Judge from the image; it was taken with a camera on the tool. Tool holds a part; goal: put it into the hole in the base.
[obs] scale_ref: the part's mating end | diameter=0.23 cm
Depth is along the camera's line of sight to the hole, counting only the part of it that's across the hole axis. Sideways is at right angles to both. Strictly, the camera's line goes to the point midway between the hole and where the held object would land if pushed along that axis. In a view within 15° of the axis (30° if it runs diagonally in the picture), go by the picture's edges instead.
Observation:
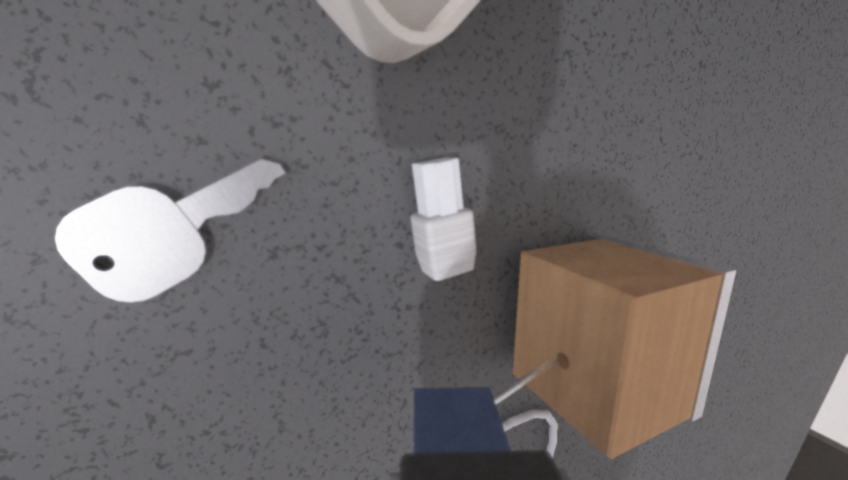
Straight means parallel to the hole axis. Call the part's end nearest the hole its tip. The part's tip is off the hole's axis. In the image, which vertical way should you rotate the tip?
Down
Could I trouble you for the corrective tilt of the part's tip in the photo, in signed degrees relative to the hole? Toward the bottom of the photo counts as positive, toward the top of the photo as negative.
+13°
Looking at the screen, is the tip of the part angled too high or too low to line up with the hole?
Too high
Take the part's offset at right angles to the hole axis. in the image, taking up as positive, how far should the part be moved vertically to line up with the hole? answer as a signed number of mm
-1.4 mm
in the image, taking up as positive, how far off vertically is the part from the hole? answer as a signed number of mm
+1.4 mm
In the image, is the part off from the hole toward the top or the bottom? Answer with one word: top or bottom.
top
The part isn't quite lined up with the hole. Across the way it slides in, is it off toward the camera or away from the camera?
away
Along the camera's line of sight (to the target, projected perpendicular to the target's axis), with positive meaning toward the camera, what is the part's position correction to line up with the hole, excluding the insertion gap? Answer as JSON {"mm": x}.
{"mm": 1.2}
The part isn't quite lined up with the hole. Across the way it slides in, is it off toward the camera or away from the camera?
away
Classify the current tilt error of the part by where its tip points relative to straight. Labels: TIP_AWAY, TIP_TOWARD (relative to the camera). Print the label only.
TIP_TOWARD
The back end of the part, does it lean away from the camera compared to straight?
Yes
